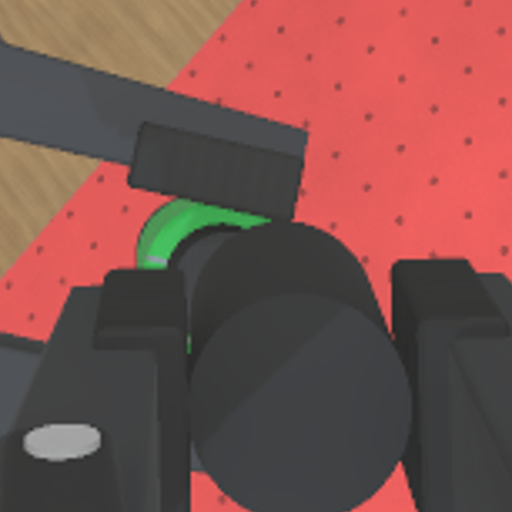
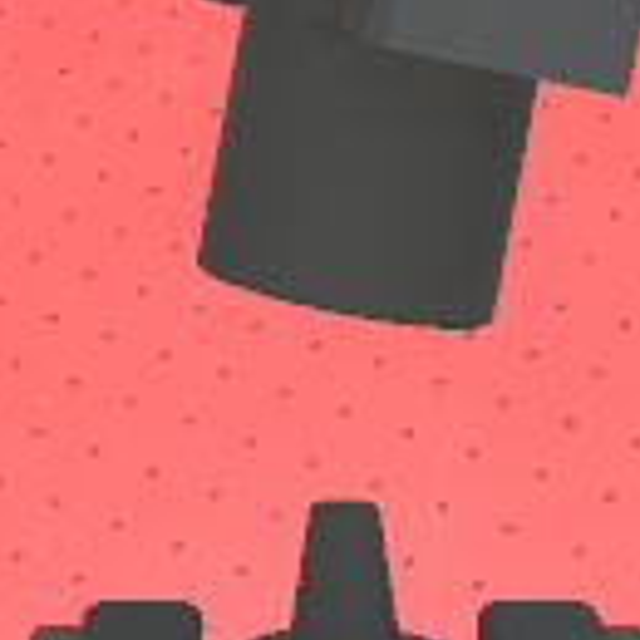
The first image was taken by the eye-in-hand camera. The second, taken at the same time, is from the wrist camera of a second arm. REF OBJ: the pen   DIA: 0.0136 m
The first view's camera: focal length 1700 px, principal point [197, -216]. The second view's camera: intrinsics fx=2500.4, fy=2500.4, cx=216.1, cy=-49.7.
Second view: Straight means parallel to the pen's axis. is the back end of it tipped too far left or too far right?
right

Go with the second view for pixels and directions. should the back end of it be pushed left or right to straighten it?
left

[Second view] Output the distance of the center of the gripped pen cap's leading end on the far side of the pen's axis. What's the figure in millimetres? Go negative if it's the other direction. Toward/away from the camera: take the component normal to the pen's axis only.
4

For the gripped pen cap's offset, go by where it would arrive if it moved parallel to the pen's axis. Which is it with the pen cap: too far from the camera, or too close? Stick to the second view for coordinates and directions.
Too far from the camera, 4 mm.
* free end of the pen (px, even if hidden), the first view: [233, 295]
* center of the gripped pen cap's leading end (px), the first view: [283, 314]
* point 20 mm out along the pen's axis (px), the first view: [247, 309]
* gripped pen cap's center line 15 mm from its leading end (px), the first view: [290, 359]
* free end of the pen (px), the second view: [344, 506]
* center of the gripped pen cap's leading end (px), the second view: [343, 293]
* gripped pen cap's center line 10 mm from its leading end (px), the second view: [374, 128]
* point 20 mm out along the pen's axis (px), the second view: [344, 161]
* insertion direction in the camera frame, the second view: [0.00, 1.00, 0.00]
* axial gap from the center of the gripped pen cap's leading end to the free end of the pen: 12 mm
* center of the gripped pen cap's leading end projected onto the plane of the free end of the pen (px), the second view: [343, 490]
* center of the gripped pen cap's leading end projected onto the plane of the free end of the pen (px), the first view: [272, 306]
